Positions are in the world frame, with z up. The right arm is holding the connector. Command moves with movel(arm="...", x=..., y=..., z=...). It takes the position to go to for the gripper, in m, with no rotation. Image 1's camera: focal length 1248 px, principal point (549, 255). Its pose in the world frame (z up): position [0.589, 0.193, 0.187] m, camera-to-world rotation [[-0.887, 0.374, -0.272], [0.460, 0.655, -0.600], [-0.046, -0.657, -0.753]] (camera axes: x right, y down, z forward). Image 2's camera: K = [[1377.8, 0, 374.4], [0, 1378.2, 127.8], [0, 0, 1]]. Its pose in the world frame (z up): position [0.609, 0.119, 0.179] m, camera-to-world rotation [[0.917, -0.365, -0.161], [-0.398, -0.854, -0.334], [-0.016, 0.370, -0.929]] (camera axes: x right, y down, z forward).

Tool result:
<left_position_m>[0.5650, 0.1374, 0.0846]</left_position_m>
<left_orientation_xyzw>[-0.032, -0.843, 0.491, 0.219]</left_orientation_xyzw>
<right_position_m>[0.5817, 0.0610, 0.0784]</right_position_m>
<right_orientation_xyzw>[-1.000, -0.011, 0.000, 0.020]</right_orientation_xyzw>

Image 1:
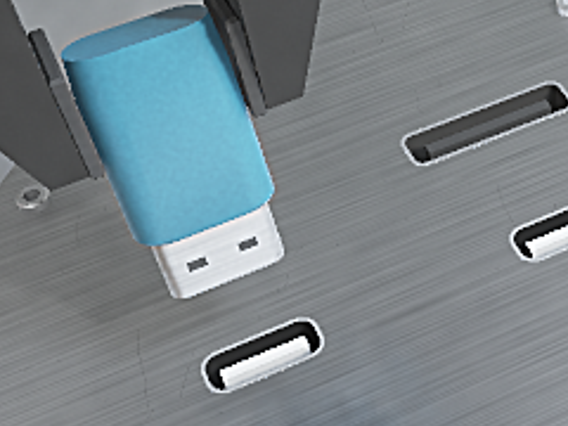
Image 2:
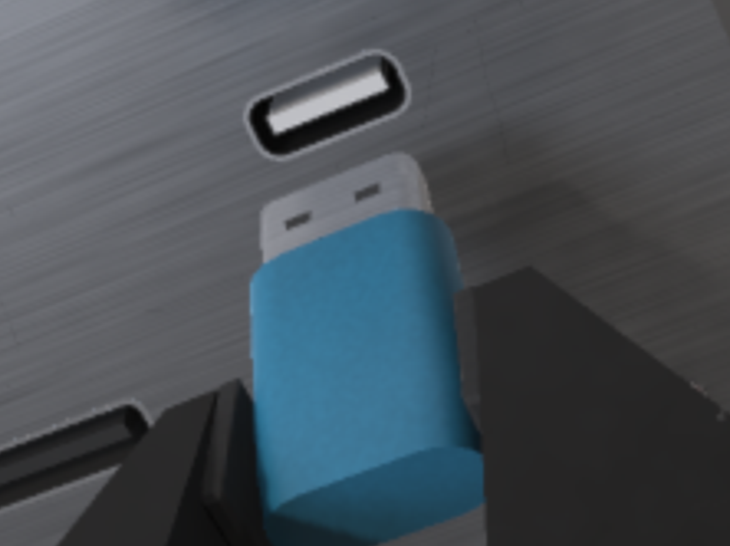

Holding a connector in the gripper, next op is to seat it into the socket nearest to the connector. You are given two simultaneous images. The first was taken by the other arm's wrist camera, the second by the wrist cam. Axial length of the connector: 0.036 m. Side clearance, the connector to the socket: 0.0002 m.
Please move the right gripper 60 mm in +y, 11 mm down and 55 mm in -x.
movel(arm="right", x=0.5267, y=0.1210, z=0.0674)
